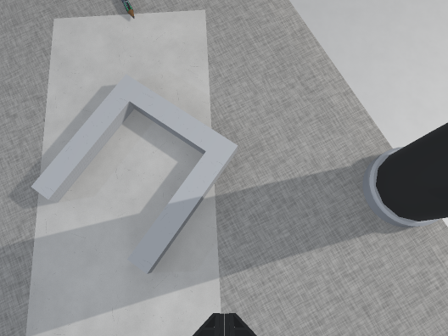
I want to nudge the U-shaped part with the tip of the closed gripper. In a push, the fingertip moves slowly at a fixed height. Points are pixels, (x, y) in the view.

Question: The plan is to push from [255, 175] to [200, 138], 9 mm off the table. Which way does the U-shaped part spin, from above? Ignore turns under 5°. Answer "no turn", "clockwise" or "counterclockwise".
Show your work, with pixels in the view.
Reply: In the view, it goes mostly left.
The center of mass is at [147, 156].
The push's line passes above the center of mass.
Pushing left, above the center of mass, turns it counterclockwise.
Answer: counterclockwise
